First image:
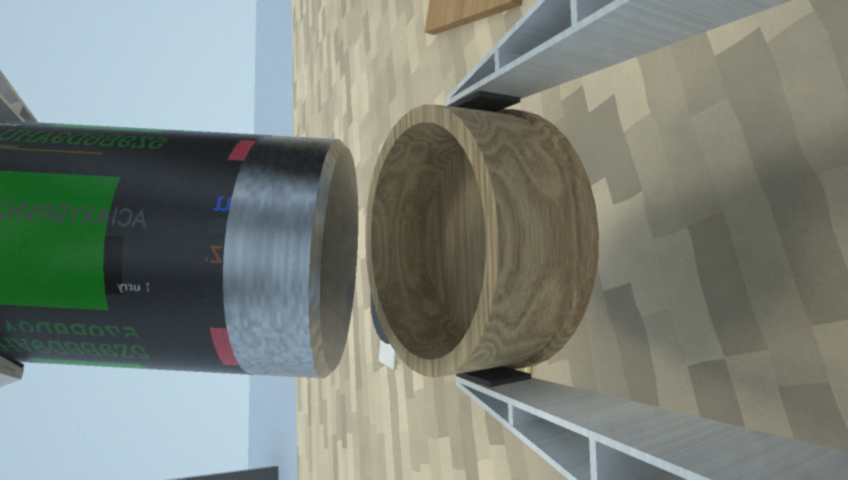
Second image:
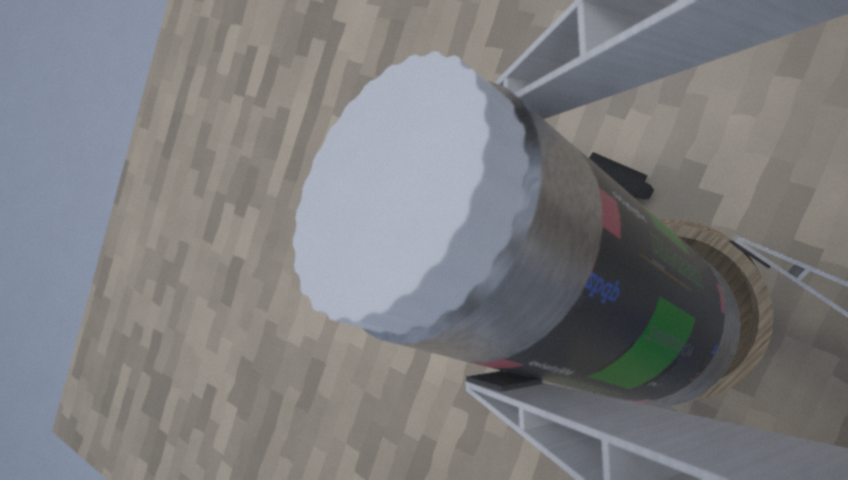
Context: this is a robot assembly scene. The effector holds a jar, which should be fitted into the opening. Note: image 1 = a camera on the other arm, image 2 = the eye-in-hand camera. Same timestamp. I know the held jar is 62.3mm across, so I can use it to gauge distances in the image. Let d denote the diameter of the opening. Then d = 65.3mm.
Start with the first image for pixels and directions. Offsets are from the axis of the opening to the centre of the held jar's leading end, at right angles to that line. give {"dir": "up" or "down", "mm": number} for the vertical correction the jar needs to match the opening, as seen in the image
{"dir": "up", "mm": 4}
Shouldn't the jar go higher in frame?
Yes
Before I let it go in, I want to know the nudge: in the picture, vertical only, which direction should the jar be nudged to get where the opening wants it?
Up
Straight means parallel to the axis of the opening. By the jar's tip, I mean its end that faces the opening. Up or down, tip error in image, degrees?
Down 5°
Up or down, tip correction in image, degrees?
Up 5°
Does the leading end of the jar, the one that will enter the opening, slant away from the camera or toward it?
toward
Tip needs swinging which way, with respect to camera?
Away from the camera.
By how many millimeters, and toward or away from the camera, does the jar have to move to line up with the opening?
4 mm toward the camera.
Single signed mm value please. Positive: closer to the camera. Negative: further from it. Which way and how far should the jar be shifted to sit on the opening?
4
